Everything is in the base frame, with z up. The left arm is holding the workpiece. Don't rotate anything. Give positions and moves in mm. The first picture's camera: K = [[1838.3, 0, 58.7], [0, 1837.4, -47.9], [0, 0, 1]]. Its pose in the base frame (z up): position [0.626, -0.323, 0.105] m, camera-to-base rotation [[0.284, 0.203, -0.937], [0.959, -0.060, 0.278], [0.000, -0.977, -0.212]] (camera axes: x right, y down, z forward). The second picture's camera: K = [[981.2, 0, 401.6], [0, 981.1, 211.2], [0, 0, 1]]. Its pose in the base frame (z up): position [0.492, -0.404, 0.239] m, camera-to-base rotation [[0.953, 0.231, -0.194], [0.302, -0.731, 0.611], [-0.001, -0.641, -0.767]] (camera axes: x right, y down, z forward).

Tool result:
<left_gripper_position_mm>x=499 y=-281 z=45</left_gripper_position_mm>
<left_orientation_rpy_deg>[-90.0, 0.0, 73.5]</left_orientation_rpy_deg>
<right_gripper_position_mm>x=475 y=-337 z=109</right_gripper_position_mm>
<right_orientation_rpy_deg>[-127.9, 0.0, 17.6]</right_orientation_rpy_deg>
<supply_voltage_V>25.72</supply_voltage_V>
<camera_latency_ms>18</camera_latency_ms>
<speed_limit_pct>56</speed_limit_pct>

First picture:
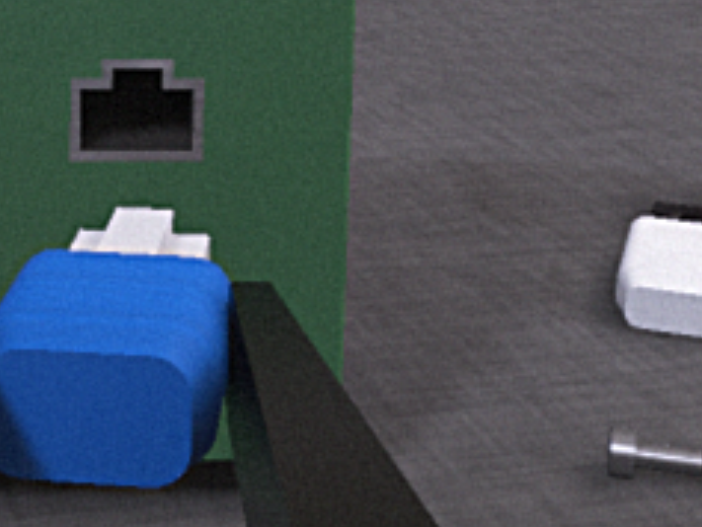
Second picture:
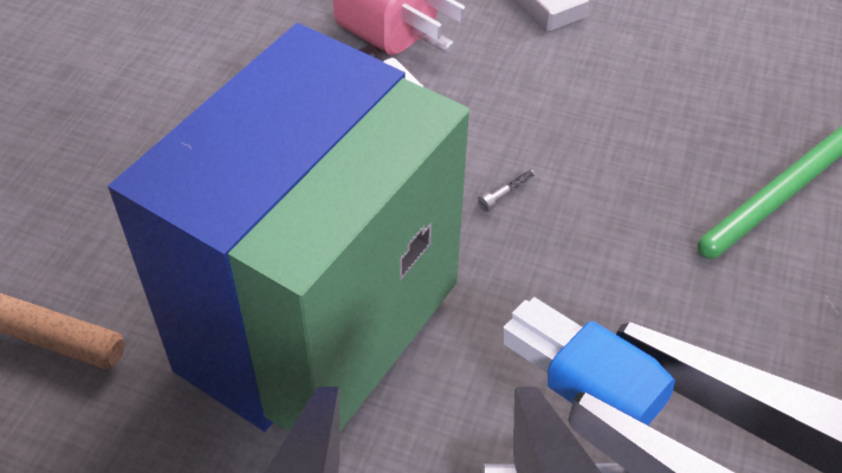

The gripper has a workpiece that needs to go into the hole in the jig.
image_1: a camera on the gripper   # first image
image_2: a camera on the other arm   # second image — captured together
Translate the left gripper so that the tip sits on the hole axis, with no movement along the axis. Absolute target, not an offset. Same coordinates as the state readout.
x=499 y=-281 z=50
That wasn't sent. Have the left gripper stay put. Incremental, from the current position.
x=0 y=0 z=0
